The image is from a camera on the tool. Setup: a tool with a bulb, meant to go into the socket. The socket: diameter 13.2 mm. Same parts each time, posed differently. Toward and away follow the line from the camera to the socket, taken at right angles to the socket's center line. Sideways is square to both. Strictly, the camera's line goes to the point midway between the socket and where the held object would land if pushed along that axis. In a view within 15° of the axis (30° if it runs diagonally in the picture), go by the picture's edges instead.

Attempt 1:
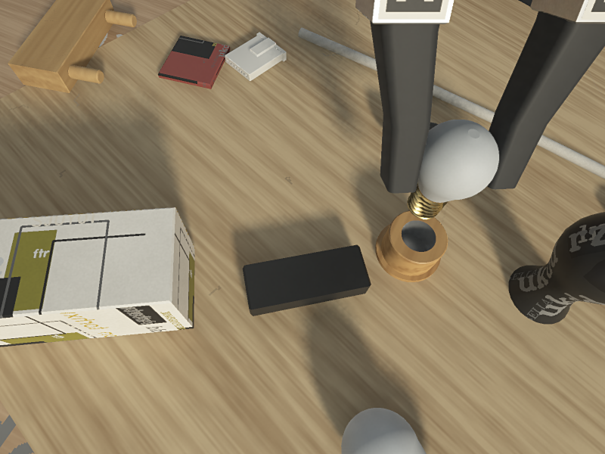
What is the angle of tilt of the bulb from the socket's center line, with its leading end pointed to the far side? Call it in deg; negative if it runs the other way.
-3
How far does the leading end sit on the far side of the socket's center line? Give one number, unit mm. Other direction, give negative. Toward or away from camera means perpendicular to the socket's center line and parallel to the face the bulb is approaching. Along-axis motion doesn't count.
3.5
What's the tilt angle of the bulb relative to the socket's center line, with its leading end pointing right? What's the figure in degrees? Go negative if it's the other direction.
-1
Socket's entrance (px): (418, 235)
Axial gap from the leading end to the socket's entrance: 12.6 mm

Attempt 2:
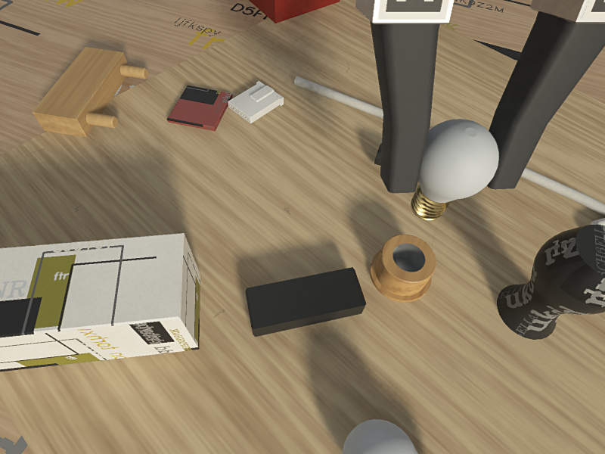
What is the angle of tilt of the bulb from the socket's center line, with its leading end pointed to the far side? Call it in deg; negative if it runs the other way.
3
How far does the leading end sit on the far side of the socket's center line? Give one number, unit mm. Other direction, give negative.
4.4
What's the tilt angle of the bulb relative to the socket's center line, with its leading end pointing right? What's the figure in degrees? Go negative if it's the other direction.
-2
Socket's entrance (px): (409, 257)
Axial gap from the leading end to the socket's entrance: 27.2 mm

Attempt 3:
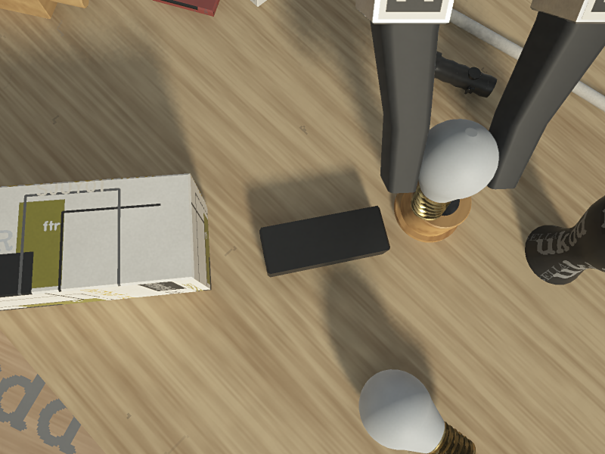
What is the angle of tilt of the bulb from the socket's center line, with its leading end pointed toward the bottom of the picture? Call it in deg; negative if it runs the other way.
15
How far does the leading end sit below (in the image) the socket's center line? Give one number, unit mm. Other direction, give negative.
4.1
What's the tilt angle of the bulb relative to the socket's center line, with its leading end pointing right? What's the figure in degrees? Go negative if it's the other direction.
1
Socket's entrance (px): (442, 198)
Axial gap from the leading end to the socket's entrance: 1.6 mm

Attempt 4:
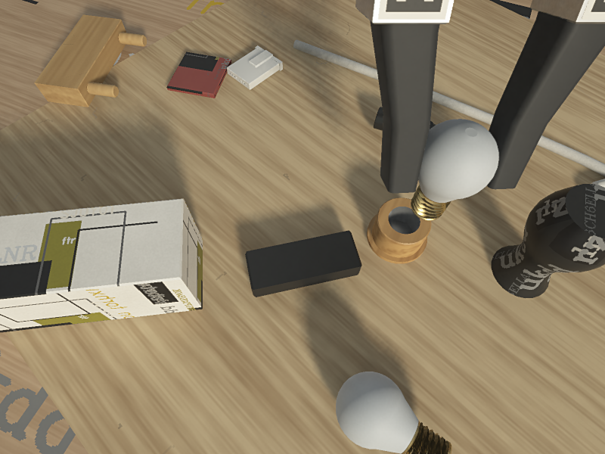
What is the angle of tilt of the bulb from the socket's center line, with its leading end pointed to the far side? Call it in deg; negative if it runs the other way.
-2
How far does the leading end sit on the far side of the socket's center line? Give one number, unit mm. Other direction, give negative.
-5.7
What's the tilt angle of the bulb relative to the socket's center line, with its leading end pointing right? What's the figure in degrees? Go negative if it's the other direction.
-1
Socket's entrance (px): (404, 220)
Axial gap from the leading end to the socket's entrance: 22.3 mm

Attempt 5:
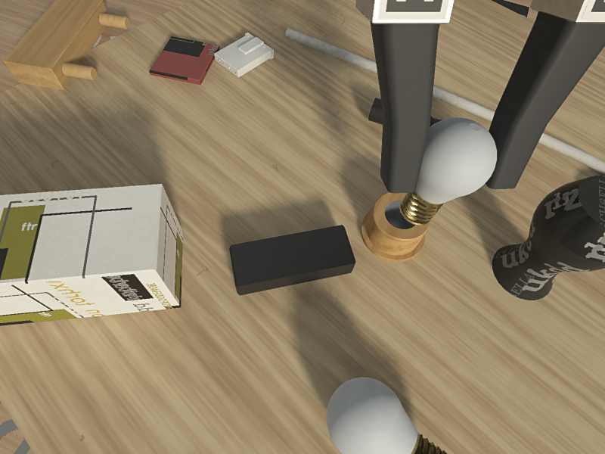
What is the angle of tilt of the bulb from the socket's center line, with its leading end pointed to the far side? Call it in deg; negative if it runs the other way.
-13
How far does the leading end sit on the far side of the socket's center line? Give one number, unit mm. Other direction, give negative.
-5.8
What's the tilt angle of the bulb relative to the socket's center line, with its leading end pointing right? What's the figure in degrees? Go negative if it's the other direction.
-5
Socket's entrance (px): (401, 214)
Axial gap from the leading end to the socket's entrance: 12.1 mm

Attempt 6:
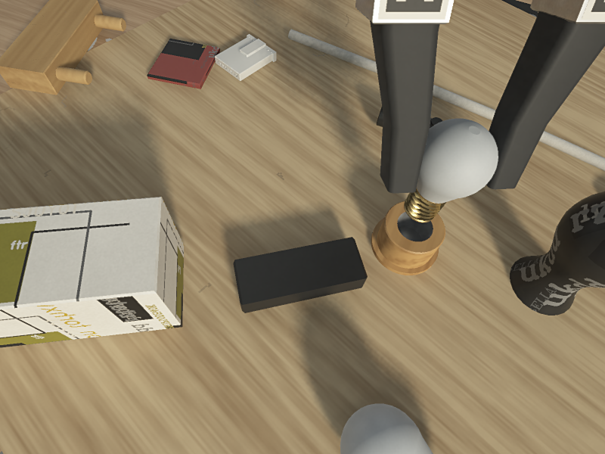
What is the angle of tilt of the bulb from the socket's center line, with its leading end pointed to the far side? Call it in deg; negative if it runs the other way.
-6
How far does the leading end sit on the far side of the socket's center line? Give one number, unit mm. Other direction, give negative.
2.1
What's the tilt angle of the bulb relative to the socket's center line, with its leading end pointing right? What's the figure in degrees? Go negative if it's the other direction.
-3
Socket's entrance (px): (415, 225)
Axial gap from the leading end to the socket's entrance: 6.9 mm

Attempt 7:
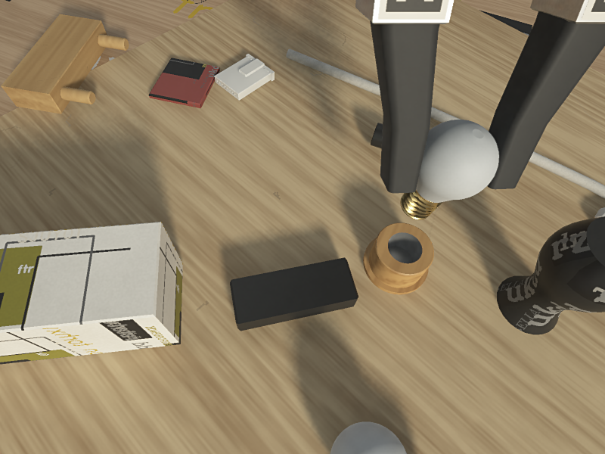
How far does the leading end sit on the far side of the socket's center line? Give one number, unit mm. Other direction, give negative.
6.9
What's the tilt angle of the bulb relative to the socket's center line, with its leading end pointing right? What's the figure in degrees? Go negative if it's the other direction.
-8
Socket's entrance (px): (405, 247)
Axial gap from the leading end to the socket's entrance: 16.3 mm
